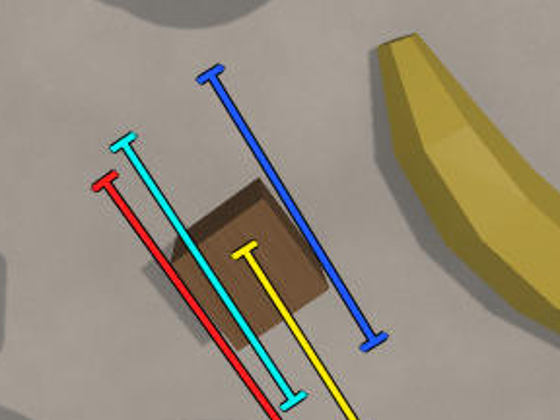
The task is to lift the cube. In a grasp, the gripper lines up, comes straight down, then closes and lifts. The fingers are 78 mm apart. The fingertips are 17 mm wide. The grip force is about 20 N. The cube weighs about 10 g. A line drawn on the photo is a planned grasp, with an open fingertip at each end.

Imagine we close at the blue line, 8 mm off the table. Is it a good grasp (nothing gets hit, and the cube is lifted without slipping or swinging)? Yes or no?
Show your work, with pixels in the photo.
Open fingertips: [210, 74] and [374, 341]
Way in: clear.
The fingers overlap it by 18 mm from their tips.
Width at the pads: 26 mm
Once gripped, the pads press on it head-on.
Weight: about 10 g
Center of mass: [248, 261], 11 mm horizontally from the middle of where it's gripped
The pads can hold that.
Answer: Yes
